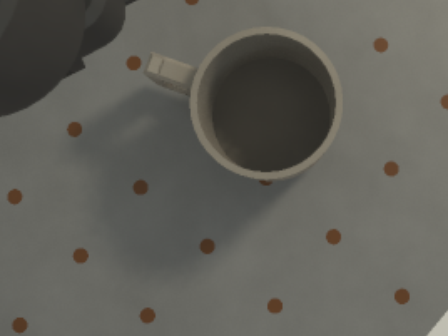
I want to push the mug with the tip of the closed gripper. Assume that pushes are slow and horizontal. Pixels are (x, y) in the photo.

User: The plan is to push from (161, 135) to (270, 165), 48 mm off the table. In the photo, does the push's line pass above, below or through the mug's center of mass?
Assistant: Below it

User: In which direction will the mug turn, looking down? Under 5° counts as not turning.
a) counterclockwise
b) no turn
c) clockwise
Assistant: a
